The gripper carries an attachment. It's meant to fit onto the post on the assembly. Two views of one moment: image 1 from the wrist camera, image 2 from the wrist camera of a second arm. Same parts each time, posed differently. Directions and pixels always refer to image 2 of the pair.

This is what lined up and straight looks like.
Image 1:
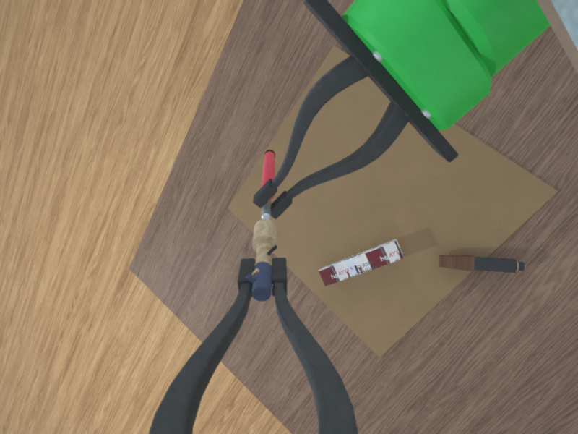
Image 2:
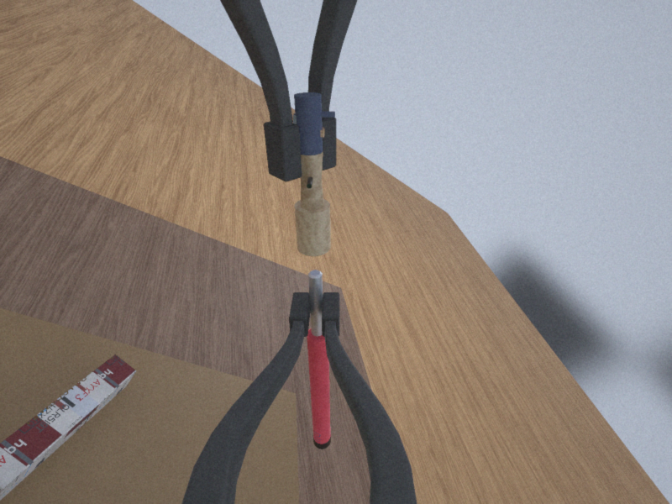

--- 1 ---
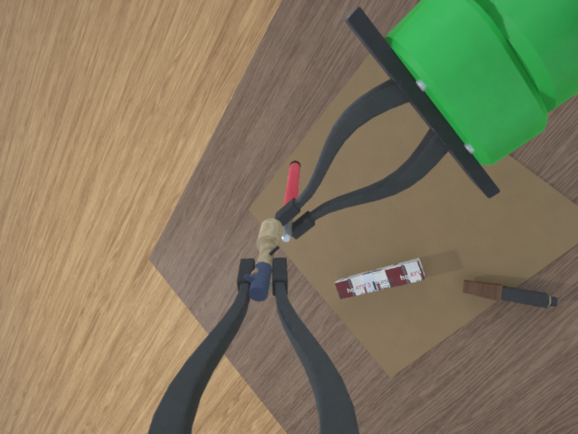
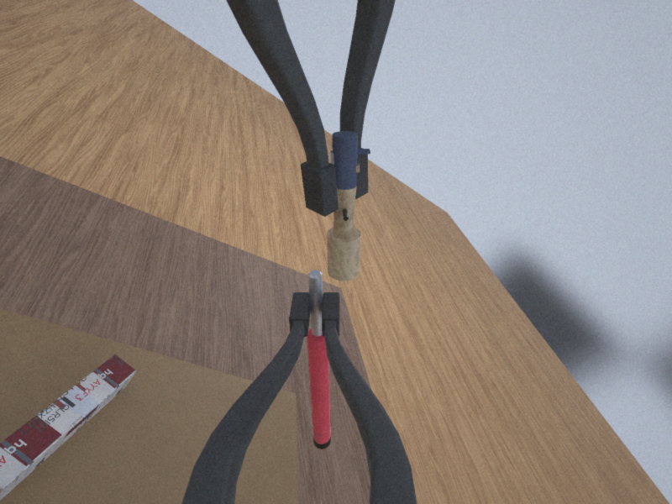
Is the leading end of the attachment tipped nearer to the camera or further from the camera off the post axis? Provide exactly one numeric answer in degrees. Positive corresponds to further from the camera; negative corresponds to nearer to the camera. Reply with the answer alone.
0

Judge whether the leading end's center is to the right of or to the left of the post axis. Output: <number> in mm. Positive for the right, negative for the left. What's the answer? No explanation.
10.4

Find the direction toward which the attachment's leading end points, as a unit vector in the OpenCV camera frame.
[0.00, 0.83, 0.55]

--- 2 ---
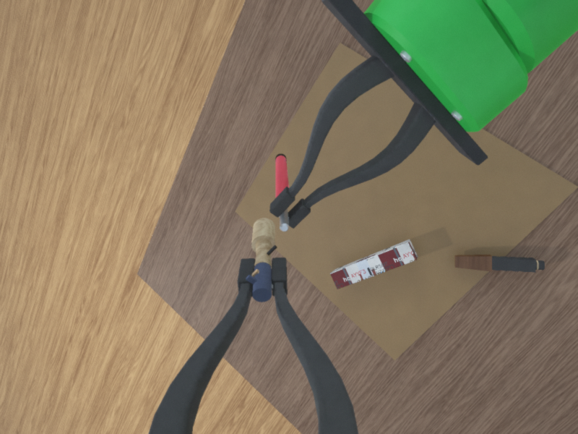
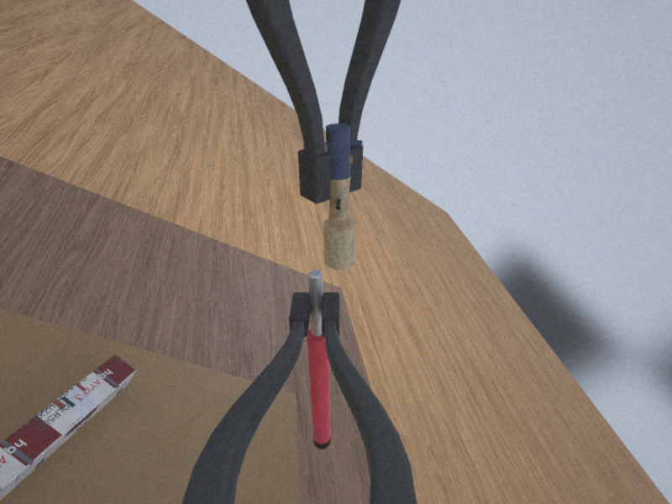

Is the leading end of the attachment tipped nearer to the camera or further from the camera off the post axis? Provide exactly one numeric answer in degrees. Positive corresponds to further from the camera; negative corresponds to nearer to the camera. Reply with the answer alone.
0

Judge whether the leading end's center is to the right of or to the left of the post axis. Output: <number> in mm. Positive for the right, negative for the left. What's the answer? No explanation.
9.4

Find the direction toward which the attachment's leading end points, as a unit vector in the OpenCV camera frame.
[0.02, 0.84, 0.55]

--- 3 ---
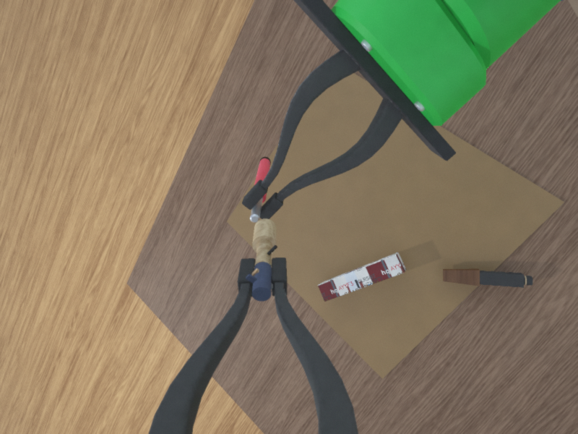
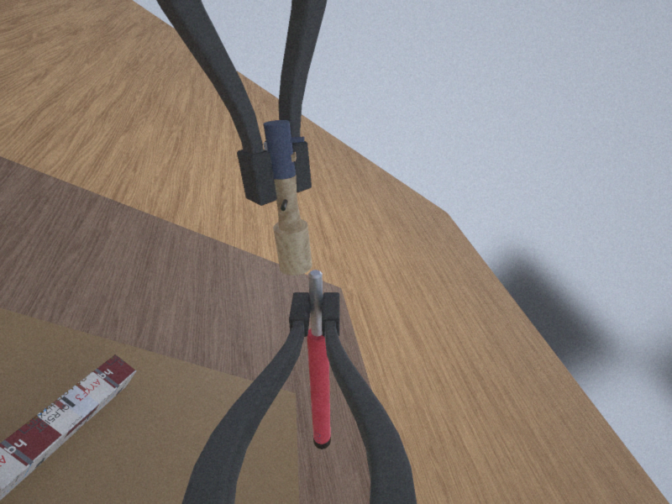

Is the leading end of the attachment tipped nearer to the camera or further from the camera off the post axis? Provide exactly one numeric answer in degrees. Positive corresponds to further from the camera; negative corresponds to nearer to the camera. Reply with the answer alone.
-2

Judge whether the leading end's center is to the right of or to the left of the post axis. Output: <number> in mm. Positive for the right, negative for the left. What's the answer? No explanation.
-6.8

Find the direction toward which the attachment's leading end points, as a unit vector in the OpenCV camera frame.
[0.05, 0.85, 0.52]

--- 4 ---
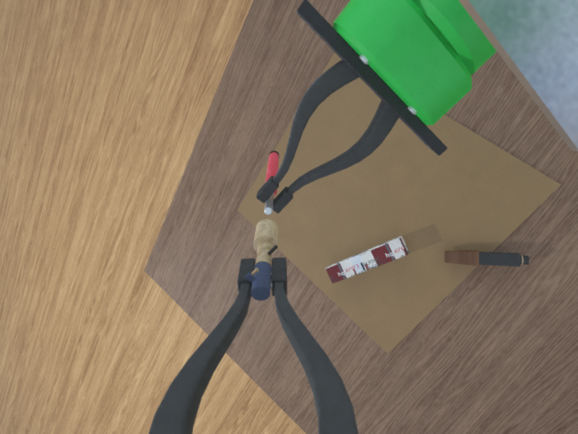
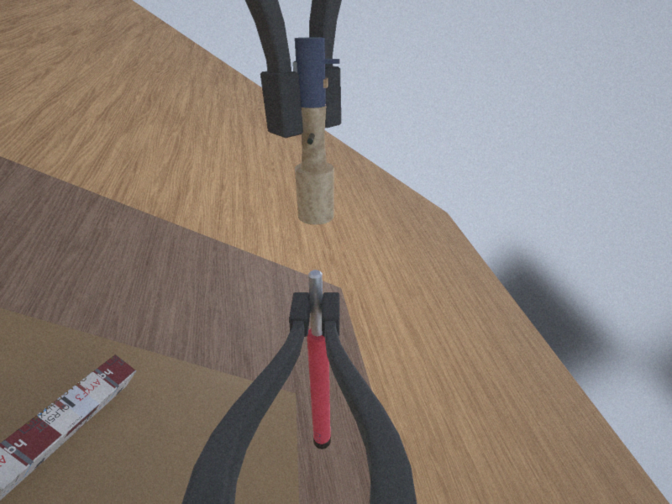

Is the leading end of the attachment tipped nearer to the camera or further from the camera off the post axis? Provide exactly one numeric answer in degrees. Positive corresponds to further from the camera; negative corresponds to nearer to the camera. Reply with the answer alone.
0

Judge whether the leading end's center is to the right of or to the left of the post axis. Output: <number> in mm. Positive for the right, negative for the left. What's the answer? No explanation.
1.1

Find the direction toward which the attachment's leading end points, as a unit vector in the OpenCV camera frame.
[0.00, 0.83, 0.55]
